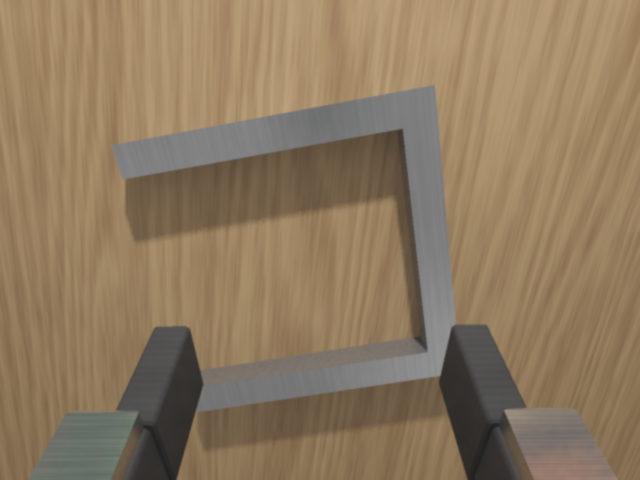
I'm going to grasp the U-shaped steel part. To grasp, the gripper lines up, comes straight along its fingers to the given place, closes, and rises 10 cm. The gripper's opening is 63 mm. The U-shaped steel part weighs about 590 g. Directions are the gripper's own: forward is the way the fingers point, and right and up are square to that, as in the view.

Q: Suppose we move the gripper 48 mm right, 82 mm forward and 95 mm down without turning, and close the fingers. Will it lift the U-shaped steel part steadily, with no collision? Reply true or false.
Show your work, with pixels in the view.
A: Open fingertips: [351, 359] and [466, 358]
Their height above the table: -10 mm
Way in: a finger hits the U-shaped steel part at [338, 390].
Answer: false

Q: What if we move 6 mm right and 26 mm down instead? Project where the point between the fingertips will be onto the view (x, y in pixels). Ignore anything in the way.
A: [343, 417]

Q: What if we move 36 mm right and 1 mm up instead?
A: [460, 353]

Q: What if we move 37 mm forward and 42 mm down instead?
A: [320, 358]

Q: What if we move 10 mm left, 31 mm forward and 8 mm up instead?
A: [288, 260]

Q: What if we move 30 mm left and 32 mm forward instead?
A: [226, 278]

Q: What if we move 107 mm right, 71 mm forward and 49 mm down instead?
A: [550, 309]

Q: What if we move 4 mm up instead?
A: [320, 345]
